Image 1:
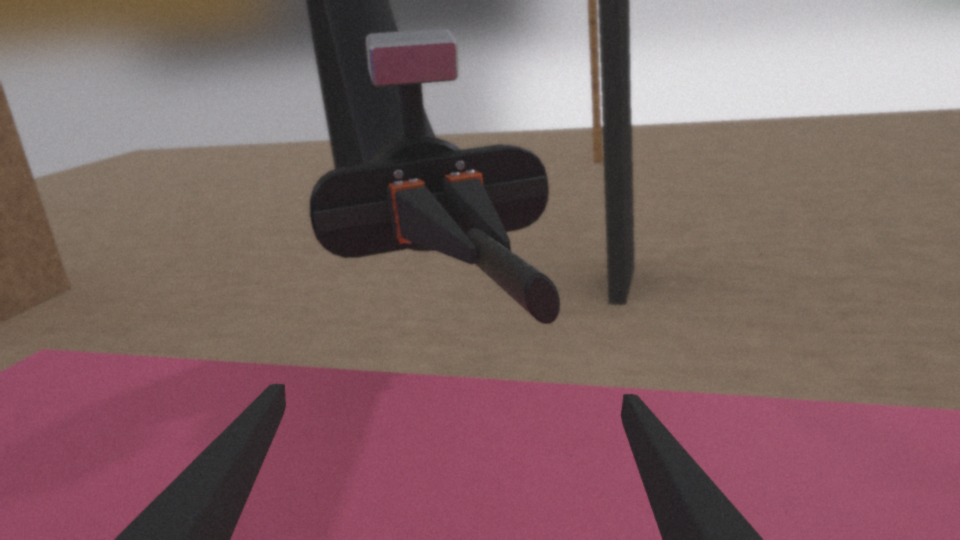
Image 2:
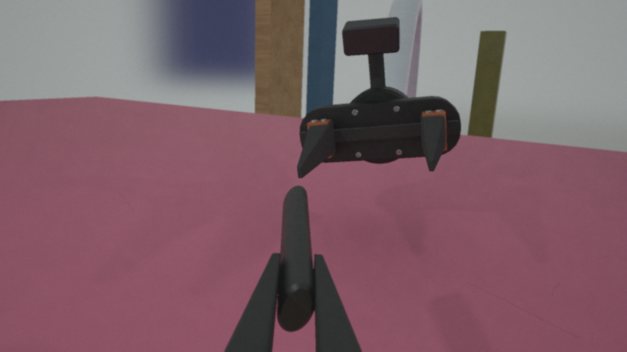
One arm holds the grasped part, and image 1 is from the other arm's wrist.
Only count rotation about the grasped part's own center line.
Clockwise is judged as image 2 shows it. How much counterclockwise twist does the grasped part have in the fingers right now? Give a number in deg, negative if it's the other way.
-14.0
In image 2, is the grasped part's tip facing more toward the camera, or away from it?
Away
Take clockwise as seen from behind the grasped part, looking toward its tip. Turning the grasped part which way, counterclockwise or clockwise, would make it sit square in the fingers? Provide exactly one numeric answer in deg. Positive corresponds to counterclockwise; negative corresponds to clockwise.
14.0
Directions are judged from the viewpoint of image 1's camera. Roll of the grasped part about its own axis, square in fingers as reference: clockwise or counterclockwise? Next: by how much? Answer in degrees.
Counterclockwise, 14.0°
